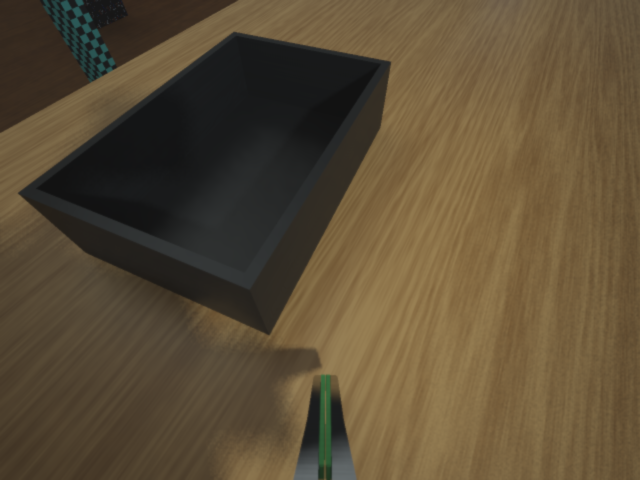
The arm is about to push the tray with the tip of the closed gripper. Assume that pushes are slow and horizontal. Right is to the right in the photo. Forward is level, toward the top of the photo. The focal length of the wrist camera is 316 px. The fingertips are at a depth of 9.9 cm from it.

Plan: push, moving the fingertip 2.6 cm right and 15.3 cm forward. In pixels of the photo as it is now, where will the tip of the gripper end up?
(367, 103)

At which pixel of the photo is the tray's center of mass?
(250, 160)

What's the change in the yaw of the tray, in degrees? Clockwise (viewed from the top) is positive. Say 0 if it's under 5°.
-8
